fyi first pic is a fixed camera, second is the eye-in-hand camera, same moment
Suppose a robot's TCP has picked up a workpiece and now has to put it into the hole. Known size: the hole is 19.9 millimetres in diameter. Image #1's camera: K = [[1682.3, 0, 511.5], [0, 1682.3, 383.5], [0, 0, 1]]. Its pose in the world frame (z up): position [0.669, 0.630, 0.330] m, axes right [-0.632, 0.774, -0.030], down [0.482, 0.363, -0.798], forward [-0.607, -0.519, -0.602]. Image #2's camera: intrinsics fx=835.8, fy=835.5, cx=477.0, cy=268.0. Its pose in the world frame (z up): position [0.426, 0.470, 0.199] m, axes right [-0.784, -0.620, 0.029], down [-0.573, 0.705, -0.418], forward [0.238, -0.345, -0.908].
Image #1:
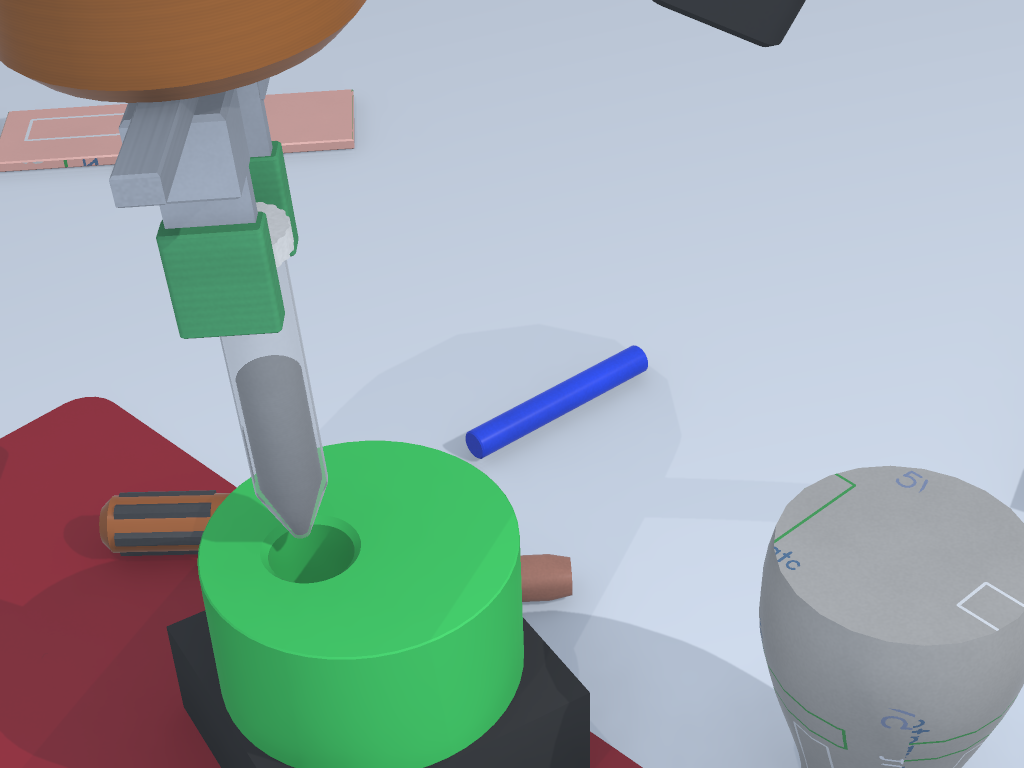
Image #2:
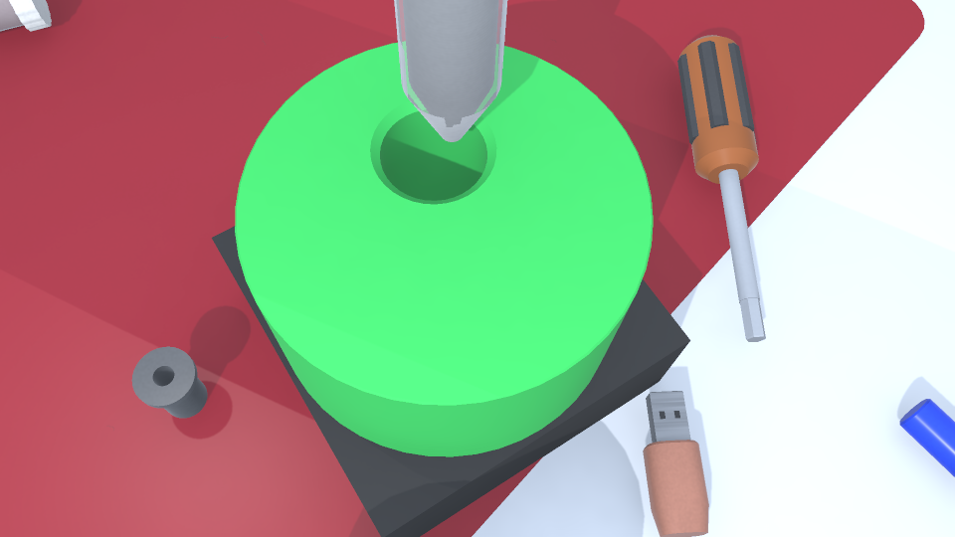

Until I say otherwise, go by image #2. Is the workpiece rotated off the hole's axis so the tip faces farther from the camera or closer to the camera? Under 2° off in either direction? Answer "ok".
closer
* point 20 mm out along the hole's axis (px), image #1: (301, 481)
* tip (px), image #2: (451, 132)
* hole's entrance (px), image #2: (433, 148)
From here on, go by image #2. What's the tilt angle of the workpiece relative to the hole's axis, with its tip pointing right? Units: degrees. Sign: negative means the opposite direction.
0
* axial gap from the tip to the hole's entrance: 1.9 mm
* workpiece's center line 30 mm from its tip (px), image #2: (451, 12)
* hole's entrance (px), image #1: (310, 548)
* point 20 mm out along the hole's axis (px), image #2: (431, 81)
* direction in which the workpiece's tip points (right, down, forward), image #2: [-0.02, 0.46, 0.89]
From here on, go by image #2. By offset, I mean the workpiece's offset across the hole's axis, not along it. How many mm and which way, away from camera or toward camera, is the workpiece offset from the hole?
2.2 mm away from the camera.
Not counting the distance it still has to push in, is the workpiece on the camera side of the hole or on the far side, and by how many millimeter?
On the far side, 2.2 mm.
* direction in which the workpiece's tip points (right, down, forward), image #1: [0.08, 0.79, 0.61]
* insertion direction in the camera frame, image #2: [-0.03, 0.42, 0.91]
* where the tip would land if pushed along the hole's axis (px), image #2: (451, 138)
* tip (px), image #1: (301, 532)
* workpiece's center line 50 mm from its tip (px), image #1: (265, 358)
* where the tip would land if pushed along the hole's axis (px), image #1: (302, 538)
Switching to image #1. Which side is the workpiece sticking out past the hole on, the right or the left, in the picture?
left
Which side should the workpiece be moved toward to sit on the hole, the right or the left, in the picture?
right
